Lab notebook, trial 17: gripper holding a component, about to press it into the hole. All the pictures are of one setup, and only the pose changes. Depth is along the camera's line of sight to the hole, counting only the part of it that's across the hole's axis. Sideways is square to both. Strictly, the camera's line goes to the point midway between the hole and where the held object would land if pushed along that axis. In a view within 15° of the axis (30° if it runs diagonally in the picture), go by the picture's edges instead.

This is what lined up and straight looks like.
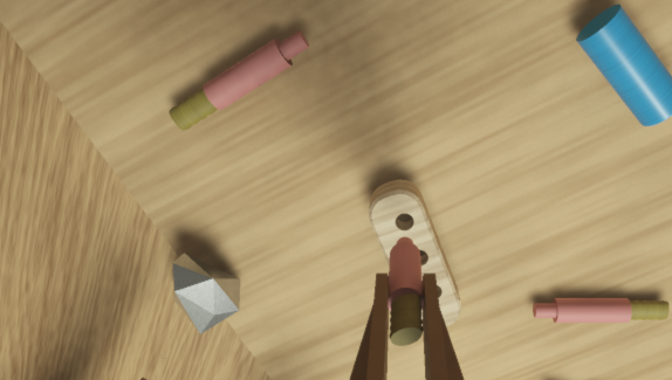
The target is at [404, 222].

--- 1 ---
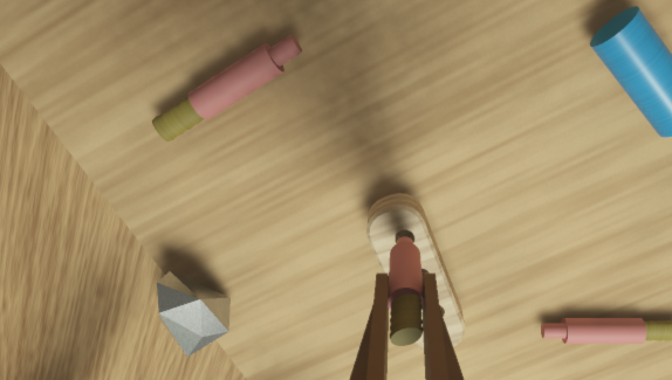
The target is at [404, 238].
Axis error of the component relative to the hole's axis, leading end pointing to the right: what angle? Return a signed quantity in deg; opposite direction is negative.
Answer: 0
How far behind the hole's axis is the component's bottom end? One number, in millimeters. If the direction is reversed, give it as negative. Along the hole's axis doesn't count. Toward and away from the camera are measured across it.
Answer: 0
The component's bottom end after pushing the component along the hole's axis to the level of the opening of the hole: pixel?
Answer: [404, 238]

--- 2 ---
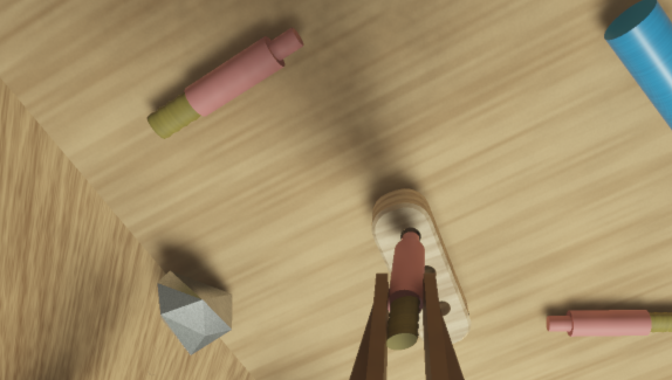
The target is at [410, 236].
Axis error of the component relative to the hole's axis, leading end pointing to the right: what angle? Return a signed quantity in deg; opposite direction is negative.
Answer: 4
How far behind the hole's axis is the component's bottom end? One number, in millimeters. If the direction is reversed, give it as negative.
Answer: 0
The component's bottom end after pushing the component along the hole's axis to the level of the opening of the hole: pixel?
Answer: [410, 237]

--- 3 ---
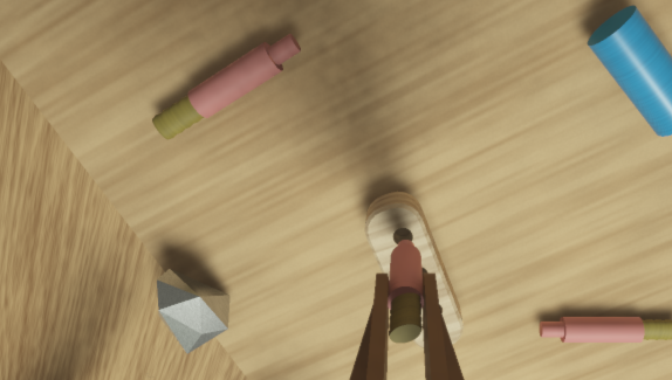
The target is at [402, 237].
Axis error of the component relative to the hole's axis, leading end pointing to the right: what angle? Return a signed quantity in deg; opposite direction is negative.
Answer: 0
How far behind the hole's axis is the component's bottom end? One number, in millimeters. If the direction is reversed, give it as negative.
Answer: 1
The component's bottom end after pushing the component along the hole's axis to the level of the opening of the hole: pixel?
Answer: [405, 240]

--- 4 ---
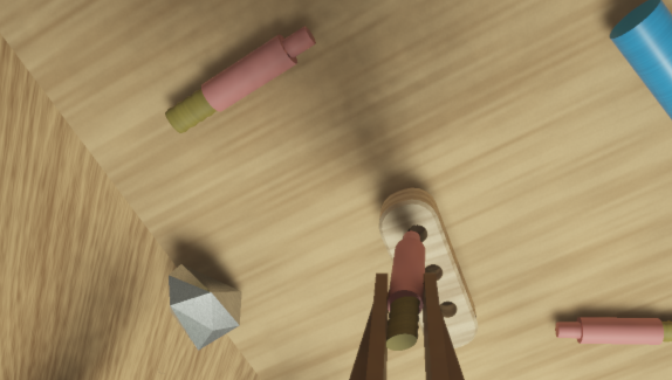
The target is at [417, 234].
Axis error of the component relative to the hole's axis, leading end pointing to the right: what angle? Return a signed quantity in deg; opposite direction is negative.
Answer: 2
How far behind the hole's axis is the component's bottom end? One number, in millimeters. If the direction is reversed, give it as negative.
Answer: 0
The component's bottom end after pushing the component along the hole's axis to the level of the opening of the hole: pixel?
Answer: [411, 234]

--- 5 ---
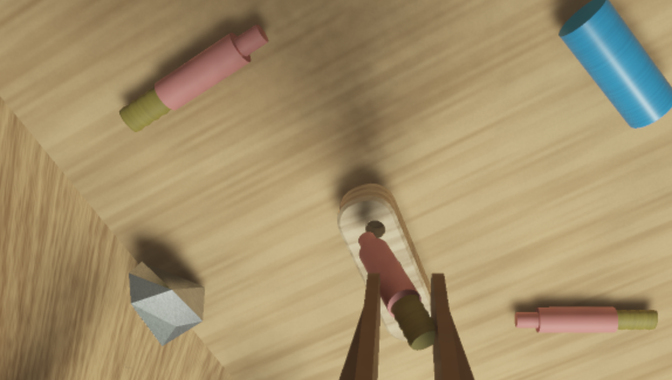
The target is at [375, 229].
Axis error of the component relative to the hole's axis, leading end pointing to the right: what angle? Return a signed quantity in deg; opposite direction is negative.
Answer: -19
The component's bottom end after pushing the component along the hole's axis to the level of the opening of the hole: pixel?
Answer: [367, 229]

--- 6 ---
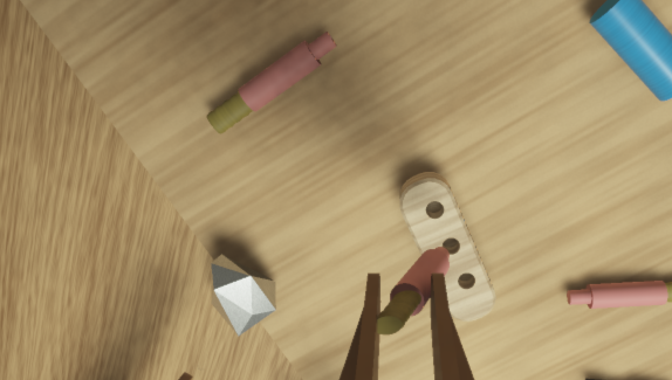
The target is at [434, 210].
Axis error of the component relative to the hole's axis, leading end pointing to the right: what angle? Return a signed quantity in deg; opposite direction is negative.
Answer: 17
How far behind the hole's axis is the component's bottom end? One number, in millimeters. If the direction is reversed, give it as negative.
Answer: 9
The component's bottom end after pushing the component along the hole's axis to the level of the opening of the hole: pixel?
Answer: [436, 230]

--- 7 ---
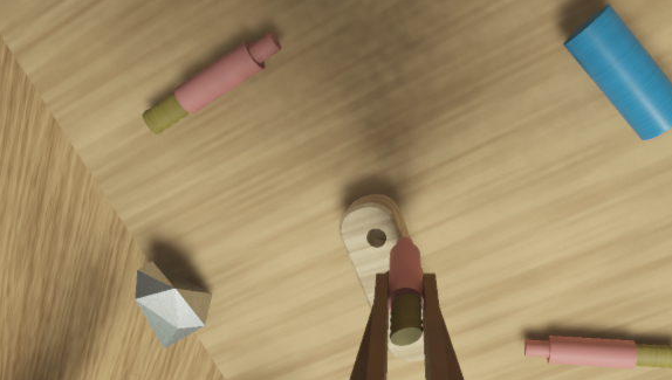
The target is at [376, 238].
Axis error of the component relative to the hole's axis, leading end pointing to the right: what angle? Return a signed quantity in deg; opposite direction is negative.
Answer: -8
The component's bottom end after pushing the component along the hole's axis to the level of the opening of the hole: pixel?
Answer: [405, 243]
